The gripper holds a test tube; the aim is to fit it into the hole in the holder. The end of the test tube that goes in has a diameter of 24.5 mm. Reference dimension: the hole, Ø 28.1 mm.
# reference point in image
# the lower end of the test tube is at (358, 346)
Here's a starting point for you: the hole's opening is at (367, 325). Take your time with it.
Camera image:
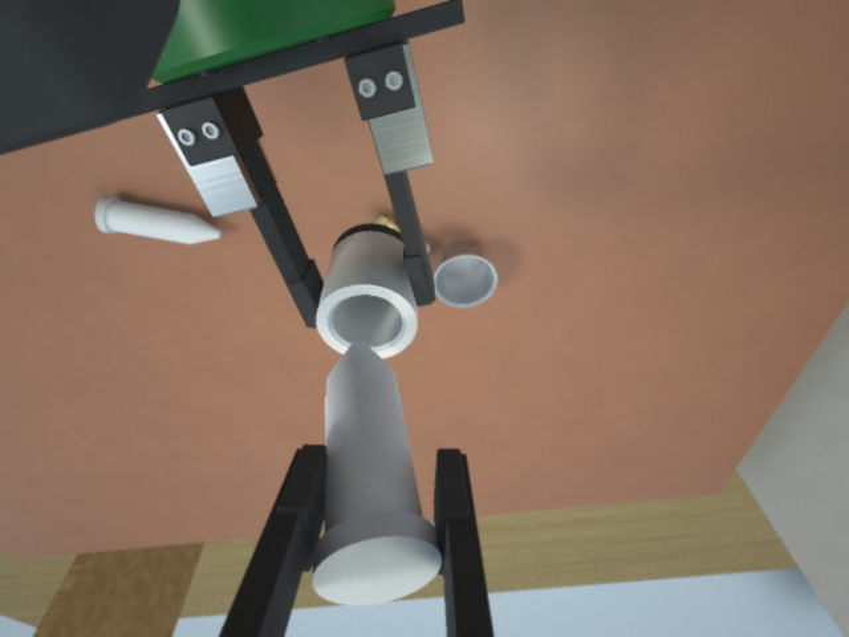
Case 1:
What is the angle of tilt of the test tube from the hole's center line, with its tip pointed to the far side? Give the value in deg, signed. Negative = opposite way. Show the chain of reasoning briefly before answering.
If it were straight, the test tube would be seen about 45° from end-on
It's seen about 37° from end-on
Its tail end leans 45 - 37 = 8° to the near side, so its tip points to the far side
=> 8

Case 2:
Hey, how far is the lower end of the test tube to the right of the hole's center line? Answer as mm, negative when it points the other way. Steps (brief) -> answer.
Tip at (358, 346), hole at (367, 325)
Gap along the axis ≈ 6.2 mm
Pushed straight in, it lands at (359, 335)
Its miss has a component of 6.2 px left
Scale that way ≈ 2.51 px/mm
Offset = 6.2 / 2.51 = 2.5 mm
=> -2.5

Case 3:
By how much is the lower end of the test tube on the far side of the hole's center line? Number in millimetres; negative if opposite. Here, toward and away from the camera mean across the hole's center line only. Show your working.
Tip at (358, 346), hole at (367, 325)
Gap along the axis ≈ 6.2 mm
Pushed straight in, it lands at (359, 335)
Its miss has a component of 11.3 px to the far side
Scale that way ≈ 1.83 px/mm
Offset = 11.3 / 1.83 = 6.2 mm
=> 6.2

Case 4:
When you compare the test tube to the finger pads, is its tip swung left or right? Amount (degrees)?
left, 10°

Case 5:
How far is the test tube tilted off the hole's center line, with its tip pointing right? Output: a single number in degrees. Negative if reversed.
-7

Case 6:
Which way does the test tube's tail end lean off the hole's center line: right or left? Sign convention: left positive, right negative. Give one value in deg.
-7

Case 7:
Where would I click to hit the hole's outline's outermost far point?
(364, 349)

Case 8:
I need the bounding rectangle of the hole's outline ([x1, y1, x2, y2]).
[331, 297, 402, 349]

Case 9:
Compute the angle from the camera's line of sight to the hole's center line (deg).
42°

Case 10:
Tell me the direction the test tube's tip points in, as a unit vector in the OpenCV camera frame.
[-0.18, -0.55, 0.82]

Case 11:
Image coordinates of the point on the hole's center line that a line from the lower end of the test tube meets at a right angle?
(366, 335)
